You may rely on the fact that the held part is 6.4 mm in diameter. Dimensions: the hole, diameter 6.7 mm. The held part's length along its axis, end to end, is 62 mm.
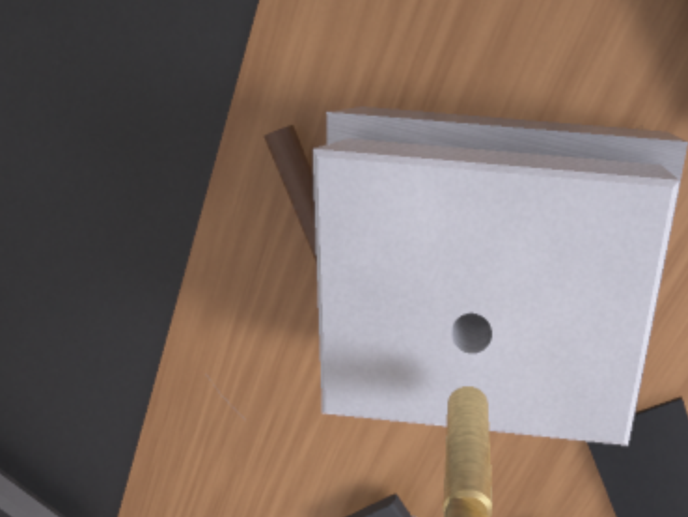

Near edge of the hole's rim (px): [477, 313]
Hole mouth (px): [471, 333]
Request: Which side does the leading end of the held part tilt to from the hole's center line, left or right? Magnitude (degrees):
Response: Left, 8°
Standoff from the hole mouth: 8.5 mm
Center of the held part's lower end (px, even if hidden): [467, 402]
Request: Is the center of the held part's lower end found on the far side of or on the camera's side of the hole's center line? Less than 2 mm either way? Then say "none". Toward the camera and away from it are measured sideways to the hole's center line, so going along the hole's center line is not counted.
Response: Far side
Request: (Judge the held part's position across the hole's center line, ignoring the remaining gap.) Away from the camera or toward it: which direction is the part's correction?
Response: Toward the camera.
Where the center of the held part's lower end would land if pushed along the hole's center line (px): [473, 382]
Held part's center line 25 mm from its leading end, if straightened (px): [447, 476]
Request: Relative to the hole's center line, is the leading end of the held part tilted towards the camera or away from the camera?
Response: Towards
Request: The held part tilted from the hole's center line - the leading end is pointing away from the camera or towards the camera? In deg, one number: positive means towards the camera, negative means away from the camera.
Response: +6
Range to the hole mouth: 12.3 cm
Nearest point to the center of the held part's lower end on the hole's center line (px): [466, 350]
